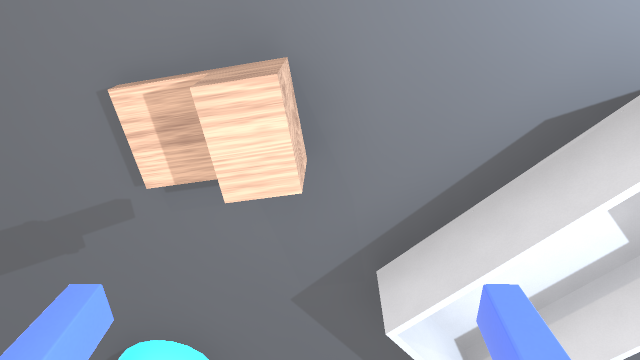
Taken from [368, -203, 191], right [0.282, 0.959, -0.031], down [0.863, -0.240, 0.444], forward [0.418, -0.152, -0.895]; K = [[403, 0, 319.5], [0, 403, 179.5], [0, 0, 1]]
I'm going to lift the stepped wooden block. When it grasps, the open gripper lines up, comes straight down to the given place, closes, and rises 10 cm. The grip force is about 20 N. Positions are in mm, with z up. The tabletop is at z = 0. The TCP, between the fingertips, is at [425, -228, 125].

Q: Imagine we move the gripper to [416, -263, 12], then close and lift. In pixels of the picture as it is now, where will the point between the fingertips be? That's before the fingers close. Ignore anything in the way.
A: [237, 131]

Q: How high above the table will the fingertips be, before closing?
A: 12 mm

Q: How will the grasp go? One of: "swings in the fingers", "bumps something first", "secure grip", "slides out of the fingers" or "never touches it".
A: secure grip
